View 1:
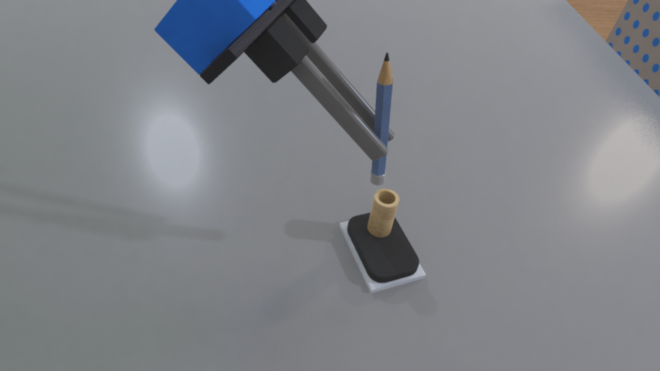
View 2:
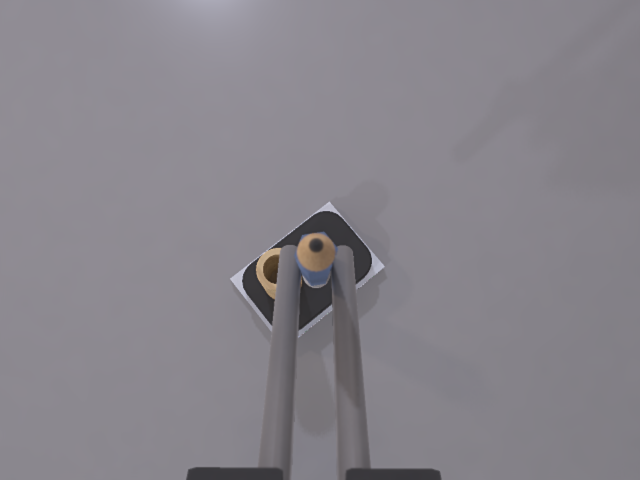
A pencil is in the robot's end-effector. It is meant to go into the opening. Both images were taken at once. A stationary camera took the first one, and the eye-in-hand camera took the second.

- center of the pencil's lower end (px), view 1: (377,181)
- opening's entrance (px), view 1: (386,197)
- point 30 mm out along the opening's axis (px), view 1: (394,165)
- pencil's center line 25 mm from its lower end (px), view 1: (379,150)
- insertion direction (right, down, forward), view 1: [-0.08, 0.69, 0.72]
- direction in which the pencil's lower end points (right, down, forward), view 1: [0.02, 0.72, 0.69]
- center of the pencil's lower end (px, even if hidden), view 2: (316,274)
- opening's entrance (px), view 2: (277,269)
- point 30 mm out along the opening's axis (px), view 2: (271,253)
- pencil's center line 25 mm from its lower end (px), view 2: (316,268)
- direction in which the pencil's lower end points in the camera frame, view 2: [-0.01, 0.13, 0.99]
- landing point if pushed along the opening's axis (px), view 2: (316,286)
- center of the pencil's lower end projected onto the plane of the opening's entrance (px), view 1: (371,210)
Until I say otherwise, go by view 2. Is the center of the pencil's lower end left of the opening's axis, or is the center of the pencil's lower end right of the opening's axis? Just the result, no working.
right
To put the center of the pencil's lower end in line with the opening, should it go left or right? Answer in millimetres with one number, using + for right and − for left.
-15.1
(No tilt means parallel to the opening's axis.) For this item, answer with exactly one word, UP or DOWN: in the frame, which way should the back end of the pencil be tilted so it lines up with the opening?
UP
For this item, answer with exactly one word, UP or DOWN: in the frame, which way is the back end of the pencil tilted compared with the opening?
DOWN
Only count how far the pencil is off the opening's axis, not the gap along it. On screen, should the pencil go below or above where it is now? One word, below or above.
above
